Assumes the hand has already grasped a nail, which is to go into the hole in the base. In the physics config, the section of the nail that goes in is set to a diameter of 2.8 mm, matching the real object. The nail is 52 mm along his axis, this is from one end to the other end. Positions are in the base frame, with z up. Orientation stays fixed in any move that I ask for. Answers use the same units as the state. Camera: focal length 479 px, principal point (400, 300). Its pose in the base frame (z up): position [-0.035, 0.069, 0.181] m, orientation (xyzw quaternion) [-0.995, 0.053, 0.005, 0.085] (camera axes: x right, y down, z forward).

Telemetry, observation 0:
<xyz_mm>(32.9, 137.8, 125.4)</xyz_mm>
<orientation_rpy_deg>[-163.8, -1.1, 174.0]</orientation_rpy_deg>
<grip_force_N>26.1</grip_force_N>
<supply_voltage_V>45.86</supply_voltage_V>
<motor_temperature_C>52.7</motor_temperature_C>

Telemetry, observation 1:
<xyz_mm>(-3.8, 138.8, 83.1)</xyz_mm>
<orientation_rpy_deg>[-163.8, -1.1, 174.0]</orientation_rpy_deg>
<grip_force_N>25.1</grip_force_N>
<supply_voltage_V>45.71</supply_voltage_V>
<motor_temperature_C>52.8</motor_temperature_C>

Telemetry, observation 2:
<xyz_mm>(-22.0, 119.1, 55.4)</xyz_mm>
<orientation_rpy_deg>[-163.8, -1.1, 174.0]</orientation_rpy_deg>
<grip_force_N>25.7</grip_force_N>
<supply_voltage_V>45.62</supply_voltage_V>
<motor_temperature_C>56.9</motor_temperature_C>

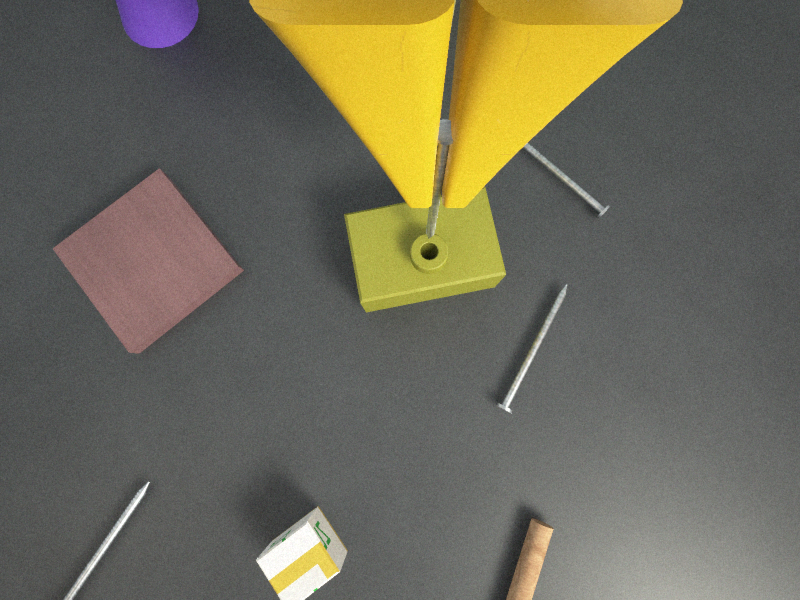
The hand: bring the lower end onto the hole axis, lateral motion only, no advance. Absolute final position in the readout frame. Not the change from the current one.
(-22.5, 115.0, 55.4)

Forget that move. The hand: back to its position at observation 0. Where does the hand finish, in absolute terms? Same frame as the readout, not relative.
(32.9, 137.8, 125.4)

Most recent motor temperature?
56.9 C

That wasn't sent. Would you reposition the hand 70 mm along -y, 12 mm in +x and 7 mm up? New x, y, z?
(-10.0, 49.1, 62.4)
